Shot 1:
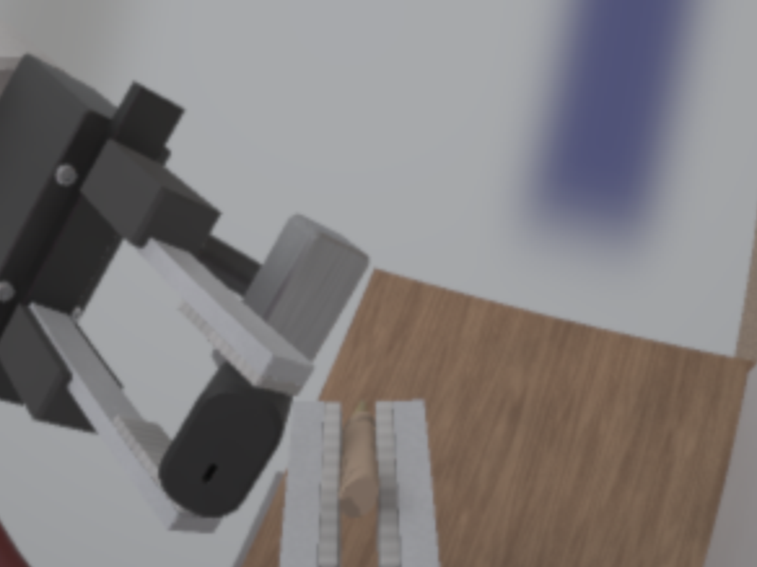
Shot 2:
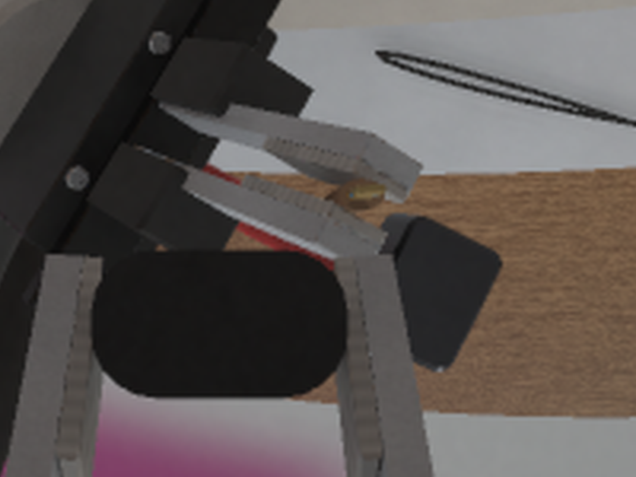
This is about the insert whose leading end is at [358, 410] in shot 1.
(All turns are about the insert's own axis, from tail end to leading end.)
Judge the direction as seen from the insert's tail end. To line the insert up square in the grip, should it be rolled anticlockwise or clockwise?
anticlockwise
